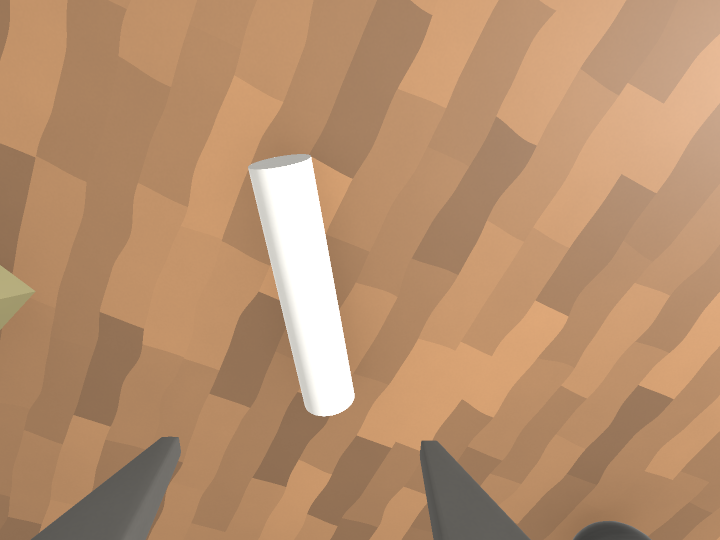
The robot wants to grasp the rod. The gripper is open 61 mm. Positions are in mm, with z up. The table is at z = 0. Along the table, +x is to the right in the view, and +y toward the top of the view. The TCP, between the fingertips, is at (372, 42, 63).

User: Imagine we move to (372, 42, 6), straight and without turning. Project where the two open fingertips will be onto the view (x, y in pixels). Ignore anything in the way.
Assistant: (232, 328) and (399, 331)

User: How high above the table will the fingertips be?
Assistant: 6 mm

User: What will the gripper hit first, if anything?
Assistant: Nothing
